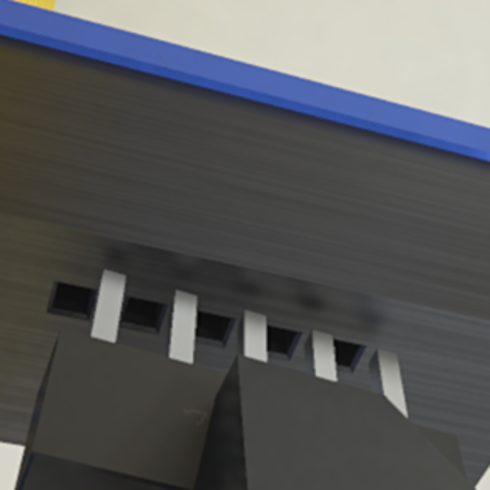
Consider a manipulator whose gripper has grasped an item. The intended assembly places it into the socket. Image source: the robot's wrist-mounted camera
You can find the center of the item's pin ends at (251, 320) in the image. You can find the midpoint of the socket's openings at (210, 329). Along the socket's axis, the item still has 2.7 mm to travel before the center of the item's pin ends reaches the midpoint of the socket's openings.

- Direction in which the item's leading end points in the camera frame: [-0.01, -0.59, 0.81]
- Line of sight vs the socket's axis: 43 degrees
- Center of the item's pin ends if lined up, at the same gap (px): (210, 345)
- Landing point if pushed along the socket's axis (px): (250, 304)

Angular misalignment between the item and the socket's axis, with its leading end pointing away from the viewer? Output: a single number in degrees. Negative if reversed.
1

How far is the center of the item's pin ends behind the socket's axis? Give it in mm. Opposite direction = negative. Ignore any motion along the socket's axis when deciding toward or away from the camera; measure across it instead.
-3.7

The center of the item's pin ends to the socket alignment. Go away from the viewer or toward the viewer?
Away

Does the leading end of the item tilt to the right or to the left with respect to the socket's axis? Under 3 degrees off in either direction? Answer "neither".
neither

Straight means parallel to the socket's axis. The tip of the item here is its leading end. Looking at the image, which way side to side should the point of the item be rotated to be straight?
Left

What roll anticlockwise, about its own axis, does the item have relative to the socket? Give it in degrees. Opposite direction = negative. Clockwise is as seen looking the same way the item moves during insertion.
-4

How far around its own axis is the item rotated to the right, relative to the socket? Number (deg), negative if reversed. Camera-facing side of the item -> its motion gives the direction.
4

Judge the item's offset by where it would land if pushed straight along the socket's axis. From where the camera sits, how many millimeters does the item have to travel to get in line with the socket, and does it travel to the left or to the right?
4.7 mm, to the left
